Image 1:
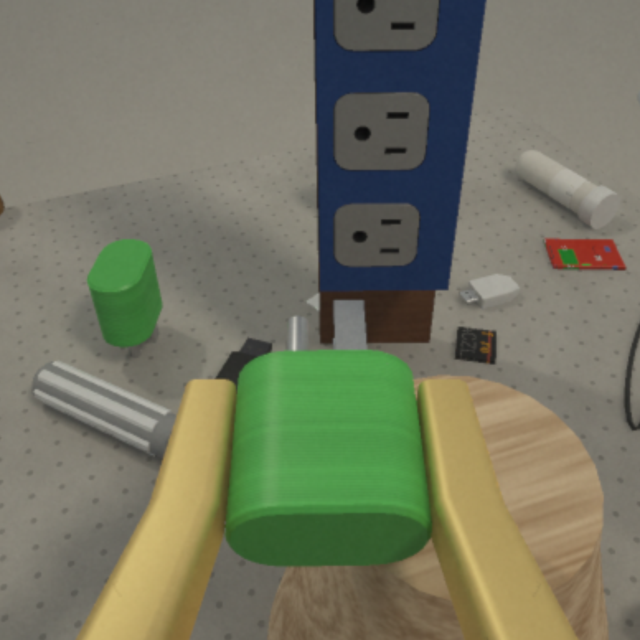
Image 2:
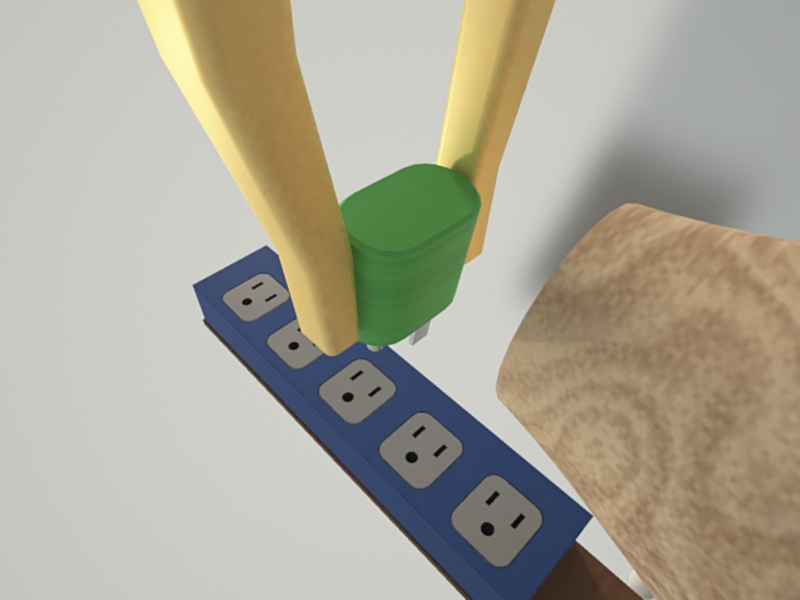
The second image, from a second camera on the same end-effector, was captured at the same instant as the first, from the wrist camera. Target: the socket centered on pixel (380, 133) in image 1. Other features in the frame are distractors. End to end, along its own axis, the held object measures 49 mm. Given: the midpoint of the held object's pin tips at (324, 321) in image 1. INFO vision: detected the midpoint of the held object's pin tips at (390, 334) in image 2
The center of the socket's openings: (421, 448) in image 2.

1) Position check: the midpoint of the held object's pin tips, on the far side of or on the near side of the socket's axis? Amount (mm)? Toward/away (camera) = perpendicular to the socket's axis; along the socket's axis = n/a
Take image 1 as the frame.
Near side, 3.1 mm

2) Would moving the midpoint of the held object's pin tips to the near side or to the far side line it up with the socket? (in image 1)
Far side

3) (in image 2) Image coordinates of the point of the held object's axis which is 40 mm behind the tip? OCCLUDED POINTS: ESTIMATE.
(406, 235)

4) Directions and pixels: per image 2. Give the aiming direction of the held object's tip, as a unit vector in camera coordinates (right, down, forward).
[-0.10, 0.63, 0.77]

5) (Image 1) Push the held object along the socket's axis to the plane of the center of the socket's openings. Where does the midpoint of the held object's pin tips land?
(324, 129)

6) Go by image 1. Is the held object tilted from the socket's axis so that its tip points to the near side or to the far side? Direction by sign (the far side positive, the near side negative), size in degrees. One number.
-6

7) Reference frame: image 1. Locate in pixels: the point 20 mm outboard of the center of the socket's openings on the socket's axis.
(384, 165)

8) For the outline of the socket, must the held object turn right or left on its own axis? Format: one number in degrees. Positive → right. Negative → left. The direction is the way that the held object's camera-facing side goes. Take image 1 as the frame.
0

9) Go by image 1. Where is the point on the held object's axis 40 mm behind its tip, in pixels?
(328, 489)

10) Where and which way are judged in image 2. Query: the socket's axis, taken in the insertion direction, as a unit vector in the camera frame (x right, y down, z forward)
[-0.02, 0.68, 0.73]

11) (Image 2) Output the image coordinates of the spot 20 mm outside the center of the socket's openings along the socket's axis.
(423, 424)

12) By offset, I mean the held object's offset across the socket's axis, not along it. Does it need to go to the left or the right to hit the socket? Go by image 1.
right

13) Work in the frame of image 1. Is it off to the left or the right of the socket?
left

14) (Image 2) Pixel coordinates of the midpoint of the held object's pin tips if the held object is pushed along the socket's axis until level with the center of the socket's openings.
(387, 473)

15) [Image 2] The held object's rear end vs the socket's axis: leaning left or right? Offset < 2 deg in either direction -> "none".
Right
